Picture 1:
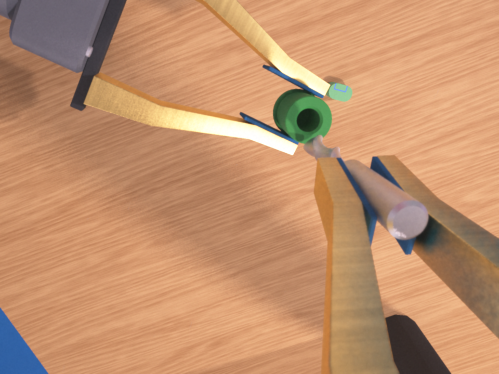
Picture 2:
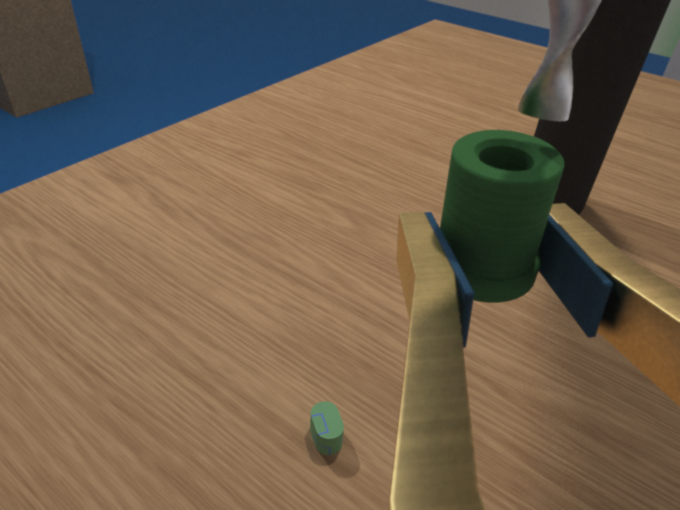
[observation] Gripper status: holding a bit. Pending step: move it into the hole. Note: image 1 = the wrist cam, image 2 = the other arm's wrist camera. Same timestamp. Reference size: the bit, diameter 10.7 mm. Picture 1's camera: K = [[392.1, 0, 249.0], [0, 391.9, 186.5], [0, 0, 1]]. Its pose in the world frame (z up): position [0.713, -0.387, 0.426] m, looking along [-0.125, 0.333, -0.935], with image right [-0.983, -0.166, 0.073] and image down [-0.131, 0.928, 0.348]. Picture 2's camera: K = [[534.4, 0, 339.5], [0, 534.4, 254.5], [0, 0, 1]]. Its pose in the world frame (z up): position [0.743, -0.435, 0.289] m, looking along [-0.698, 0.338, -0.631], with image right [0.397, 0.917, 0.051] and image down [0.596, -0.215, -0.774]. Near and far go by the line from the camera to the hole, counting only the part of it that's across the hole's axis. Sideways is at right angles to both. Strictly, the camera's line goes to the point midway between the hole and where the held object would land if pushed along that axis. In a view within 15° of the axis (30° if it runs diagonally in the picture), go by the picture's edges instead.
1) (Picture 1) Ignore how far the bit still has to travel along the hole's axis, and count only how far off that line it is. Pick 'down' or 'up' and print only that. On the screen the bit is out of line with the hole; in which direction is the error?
down
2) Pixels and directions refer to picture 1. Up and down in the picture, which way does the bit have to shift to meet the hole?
Up
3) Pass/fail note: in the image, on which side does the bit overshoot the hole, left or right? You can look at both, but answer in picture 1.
Right
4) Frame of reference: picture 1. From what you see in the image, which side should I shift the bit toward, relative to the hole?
The left
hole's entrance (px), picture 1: (308, 120)
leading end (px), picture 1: (312, 143)
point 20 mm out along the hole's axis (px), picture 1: (319, 127)
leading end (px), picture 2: (542, 114)
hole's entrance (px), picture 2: (507, 153)
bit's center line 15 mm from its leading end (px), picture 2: (561, 44)
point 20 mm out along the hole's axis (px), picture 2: (528, 61)
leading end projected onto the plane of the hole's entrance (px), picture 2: (535, 140)
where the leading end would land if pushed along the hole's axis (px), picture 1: (309, 140)
